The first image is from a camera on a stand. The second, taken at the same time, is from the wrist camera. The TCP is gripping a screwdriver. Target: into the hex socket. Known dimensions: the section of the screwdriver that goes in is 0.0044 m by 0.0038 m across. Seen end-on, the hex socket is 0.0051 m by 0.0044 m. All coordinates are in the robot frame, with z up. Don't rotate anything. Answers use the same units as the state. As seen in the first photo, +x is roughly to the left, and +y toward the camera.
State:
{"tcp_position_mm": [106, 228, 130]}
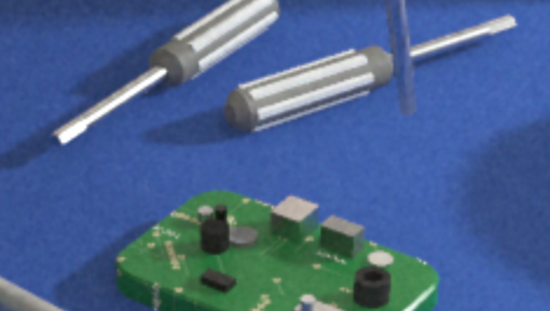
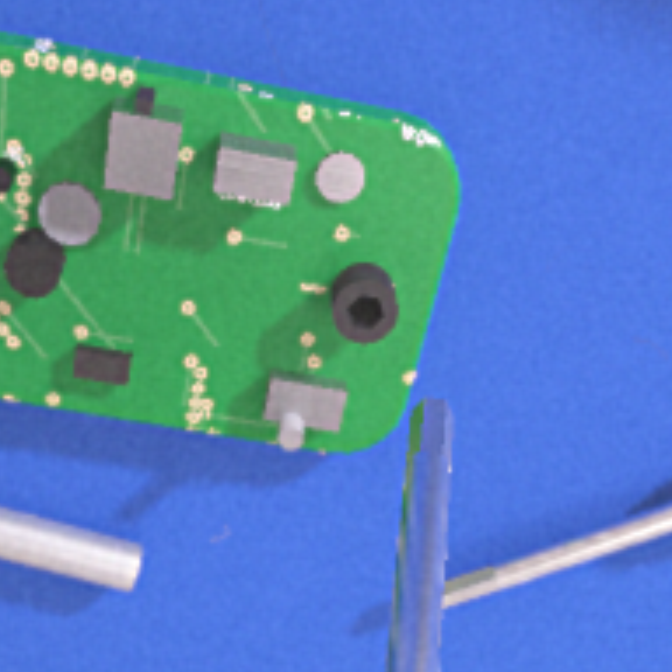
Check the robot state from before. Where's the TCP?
[106, 228, 130]
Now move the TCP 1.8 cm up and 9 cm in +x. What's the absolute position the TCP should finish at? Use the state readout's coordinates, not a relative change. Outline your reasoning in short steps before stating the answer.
Now at [106, 228, 130]
Move by [90, 0, 18]
x: 106 + 90 = 196
y: 228 + 0 = 228
z: 130 + 18 = 148
Final answer: [196, 228, 148]
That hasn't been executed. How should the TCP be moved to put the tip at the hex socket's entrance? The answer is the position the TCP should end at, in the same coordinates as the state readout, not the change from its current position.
[112, 233, 88]
